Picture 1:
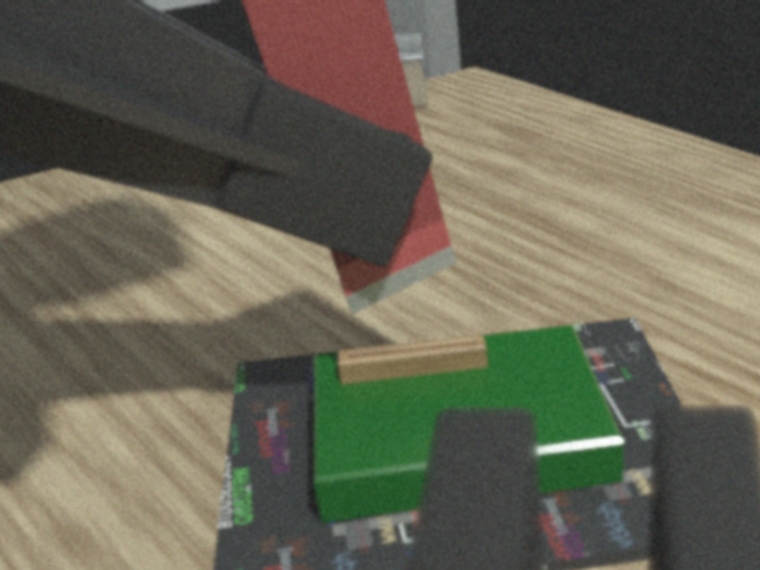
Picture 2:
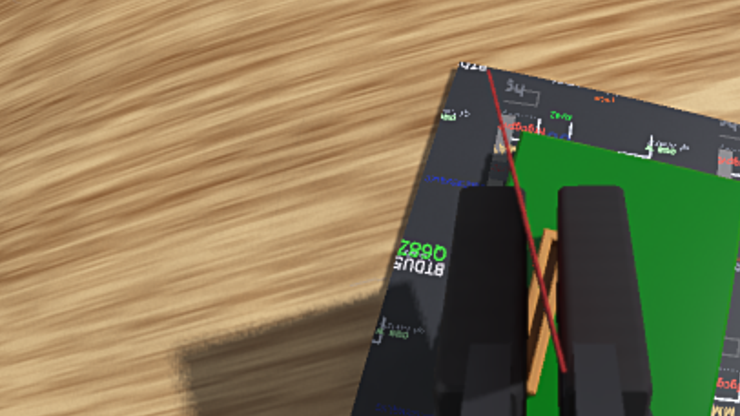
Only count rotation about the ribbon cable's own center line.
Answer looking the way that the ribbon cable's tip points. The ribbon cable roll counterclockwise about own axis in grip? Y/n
yes
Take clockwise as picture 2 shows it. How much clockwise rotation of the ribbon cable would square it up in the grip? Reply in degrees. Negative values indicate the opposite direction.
+13.8
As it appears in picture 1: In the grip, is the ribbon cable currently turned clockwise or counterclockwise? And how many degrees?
counterclockwise, 13.8°
